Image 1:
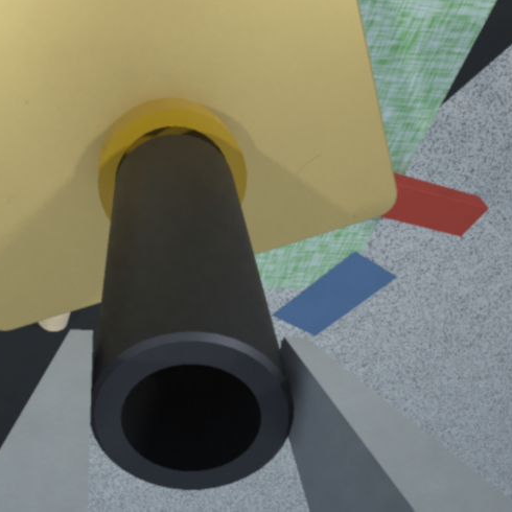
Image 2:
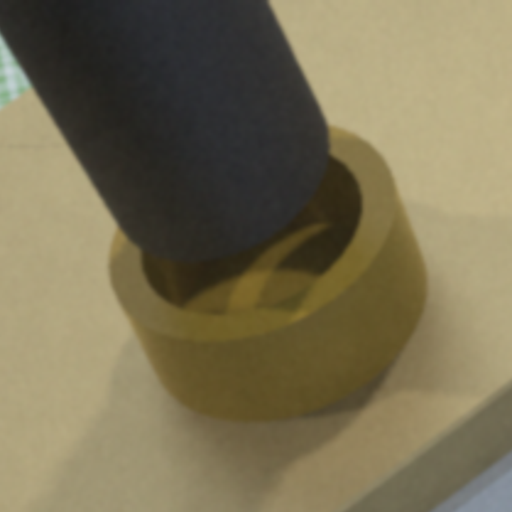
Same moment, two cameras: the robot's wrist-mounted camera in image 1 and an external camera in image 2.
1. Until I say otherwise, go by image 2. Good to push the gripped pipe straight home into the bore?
Not yet. Tilt the gripped pipe's tail end 3.6 degrees right and 6.0 degrees away from the camera, pivoting on its tip. Shift the gripped pipe 0.5 mm right and 1.1 mm towards the camera. Then push it straight in.
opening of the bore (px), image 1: (172, 182)
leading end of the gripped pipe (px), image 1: (173, 191)
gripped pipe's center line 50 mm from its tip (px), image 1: (181, 296)
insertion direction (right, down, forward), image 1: [0.00, -0.36, 0.93]
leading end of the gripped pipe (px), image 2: (219, 166)
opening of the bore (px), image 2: (250, 228)
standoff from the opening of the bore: 10.6 mm
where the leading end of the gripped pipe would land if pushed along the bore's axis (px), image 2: (244, 224)
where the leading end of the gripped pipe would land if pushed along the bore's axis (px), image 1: (170, 179)
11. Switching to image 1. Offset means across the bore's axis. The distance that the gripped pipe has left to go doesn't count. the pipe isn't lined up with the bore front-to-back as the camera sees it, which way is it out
forward, toward the camera
